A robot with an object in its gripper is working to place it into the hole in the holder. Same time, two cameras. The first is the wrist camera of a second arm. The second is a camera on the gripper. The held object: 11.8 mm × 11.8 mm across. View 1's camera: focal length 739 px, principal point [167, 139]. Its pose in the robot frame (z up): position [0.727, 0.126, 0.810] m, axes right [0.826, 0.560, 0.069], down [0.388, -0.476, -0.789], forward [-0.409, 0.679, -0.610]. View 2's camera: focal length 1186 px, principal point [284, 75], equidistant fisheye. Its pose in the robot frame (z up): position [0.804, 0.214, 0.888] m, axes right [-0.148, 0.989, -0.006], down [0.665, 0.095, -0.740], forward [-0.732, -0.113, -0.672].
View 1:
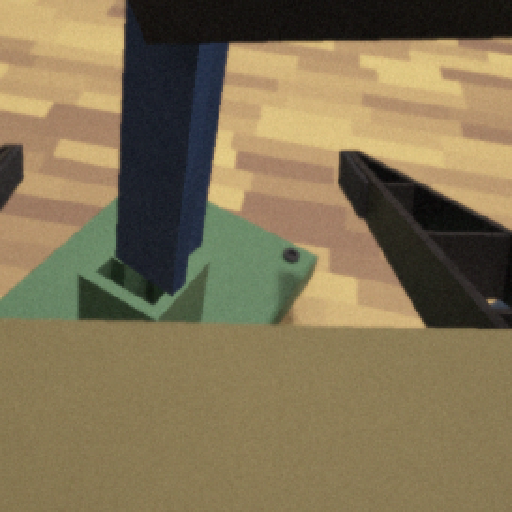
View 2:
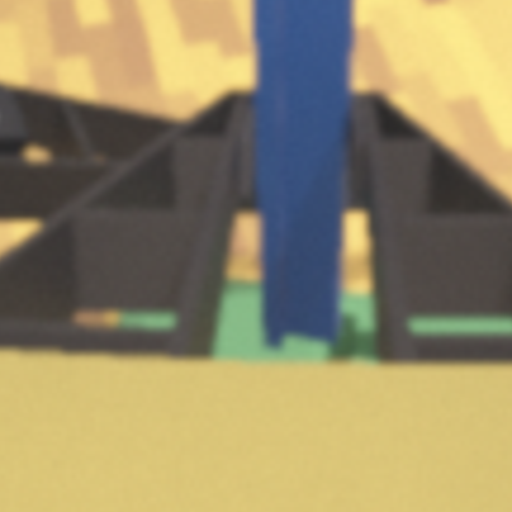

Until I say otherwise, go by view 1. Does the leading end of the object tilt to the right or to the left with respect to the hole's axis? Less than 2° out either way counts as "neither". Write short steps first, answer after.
Leading end at [166, 256]
30 mm back along its center line: [181, 104]
If it were straight, that would be at [181, 104]
The difference has a component of 0.0 px to the right
At about 7.26 px/mm, that's 0.0 / 7.26 = 0.0 mm
Its rear end leans asin(0.0 / 30) = 0° that way
Answer: neither

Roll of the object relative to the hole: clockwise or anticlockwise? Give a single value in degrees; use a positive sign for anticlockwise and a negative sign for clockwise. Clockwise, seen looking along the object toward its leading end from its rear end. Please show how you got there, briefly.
Across its leading end, its midline runs from [139, 238] to [195, 275]
Matched to the hole, that would run from [137, 240] to [197, 273]
So it's rolled about 6° clockwise
Answer: -6

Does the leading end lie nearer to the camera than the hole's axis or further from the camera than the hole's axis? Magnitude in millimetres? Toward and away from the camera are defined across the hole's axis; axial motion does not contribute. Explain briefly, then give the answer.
View 1: leading end at [166, 256], hole at [144, 267]
View 2: leading end at [304, 326], hole at [363, 344]
Let g be the gap along the axis, d the offset away from view 1's camera, and s the offset to the right in view 1
s ≈ 3.7 mm
In view 1 it looks 1.9 mm out along the axis: 0.68 g + 0.74 d - 0.01 s = 1.9
In view 2 it looks -10.4 mm across the axis (right is positive): 0.87 d + 0.48 s = -10.4
Solving: g = 18.1 mm, d = -14.0 mm
Answer: 14.0 mm nearer
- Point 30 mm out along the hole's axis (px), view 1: [153, 144]
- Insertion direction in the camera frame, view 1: [-0.07, 0.79, 0.61]
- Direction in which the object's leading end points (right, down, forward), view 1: [-0.07, 0.79, 0.61]
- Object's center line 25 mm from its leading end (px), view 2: [305, 233]
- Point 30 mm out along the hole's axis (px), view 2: [371, 243]
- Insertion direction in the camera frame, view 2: [0.01, 0.74, 0.67]
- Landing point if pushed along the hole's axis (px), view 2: [303, 383]
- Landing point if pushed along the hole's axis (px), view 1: [159, 327]

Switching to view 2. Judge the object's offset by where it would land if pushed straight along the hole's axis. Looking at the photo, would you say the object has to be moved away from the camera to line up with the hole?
Yes

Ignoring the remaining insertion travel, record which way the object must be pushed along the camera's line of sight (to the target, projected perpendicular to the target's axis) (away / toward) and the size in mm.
Away, 9.5 mm

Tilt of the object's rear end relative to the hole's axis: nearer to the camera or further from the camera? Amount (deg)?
0°
